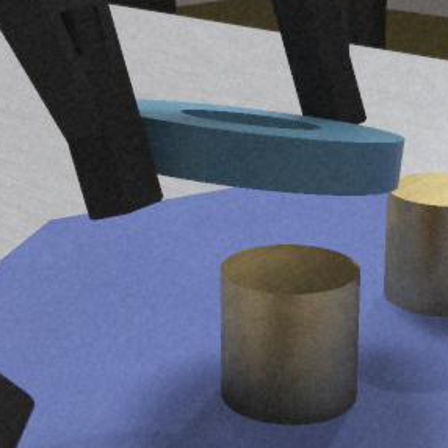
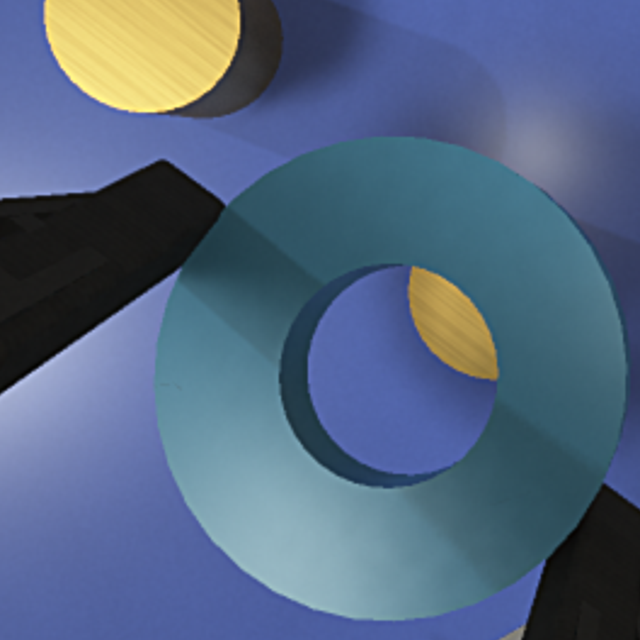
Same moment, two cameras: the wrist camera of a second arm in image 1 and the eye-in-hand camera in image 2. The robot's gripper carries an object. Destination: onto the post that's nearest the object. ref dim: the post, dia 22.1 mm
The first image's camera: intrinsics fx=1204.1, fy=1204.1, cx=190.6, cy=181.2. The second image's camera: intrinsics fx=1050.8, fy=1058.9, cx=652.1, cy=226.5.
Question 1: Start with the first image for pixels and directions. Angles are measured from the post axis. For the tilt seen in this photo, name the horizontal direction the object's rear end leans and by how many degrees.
Right, 7°
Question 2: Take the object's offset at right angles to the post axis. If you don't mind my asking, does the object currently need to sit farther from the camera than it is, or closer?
closer
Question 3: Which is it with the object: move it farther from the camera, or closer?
Move it closer to the camera, 9.1 mm.
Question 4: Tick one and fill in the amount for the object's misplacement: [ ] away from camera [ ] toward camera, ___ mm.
Away from camera, 9.1 mm
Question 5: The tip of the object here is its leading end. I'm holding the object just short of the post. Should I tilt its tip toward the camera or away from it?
Away from the camera.
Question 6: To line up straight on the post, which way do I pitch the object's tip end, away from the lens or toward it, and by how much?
Away from the lens, 9°
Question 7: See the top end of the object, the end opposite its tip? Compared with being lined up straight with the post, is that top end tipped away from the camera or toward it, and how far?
Away from the camera, 9 degrees.
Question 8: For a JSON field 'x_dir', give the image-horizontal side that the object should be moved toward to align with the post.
right
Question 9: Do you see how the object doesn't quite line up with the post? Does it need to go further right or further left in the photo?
It needs to go further right.
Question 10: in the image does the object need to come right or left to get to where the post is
right
